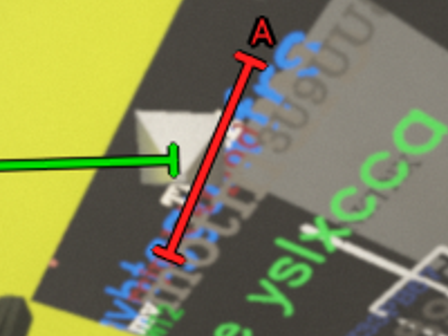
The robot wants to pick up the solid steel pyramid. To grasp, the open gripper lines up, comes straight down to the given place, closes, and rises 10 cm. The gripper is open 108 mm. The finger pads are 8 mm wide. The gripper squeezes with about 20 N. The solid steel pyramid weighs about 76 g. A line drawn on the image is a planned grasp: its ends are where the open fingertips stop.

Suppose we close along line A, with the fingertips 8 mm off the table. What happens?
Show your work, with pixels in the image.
Open fingertips: (168, 255) and (250, 60)
Way in: clear.
The fingers overlap it by 7 mm from their tips.
They meet a corner or a slope.
That's too steep for friction to hold.
Answer: It slips out of the fingers as they lift.
